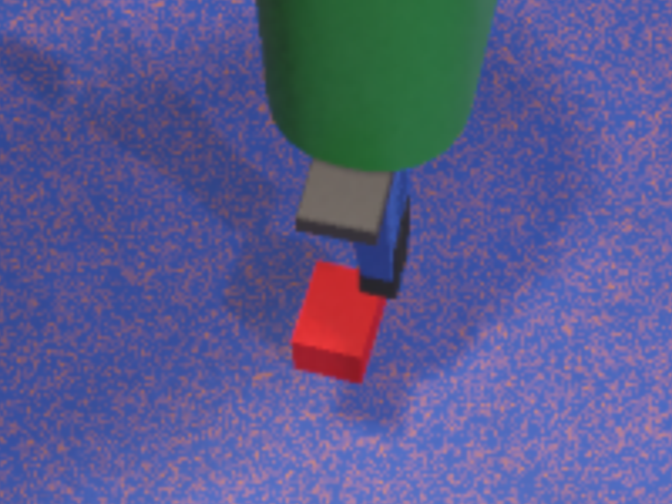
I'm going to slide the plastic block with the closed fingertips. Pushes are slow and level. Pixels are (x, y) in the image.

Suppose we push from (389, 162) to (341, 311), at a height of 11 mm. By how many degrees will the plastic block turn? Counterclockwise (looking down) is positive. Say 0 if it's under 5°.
0
